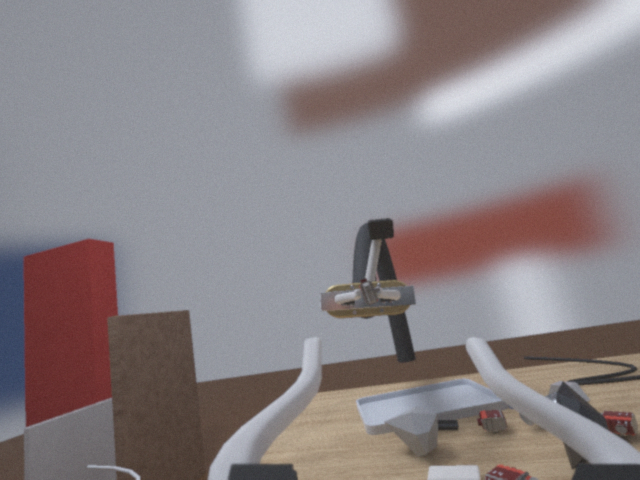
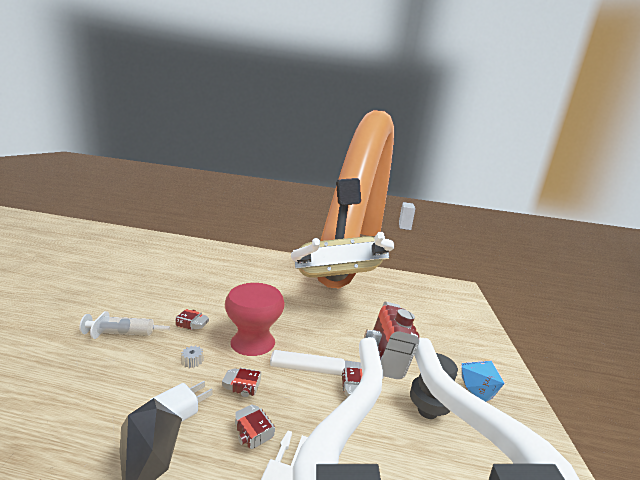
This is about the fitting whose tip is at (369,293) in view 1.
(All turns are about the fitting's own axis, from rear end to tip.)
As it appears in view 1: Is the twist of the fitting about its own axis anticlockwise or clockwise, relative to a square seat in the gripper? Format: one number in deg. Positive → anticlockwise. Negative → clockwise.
15
